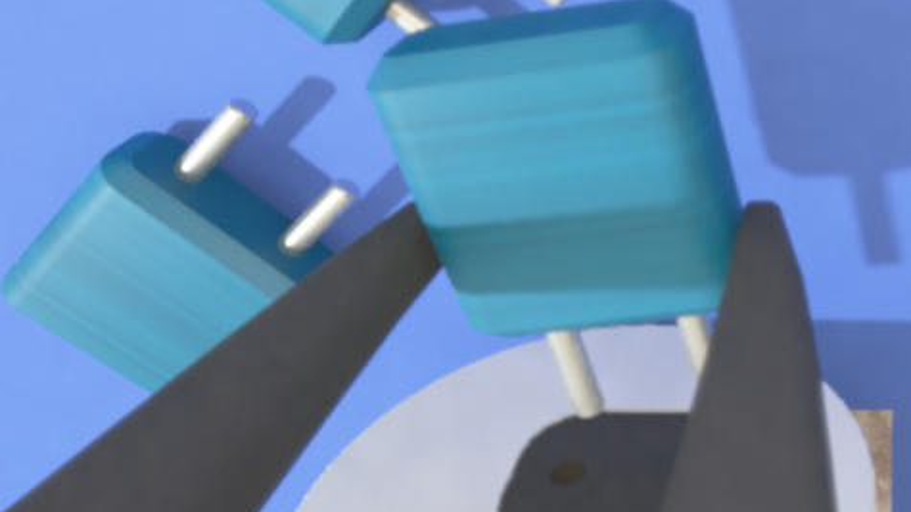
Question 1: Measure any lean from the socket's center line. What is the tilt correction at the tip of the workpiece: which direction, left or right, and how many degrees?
Left, 7.8°
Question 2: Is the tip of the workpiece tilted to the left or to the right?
The tip is tilted to the right.
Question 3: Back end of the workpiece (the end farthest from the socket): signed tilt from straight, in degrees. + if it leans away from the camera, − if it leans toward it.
3.7°
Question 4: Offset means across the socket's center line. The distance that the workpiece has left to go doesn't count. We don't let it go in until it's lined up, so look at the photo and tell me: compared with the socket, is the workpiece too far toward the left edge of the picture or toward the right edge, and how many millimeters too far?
Toward the right edge, 5.1 mm
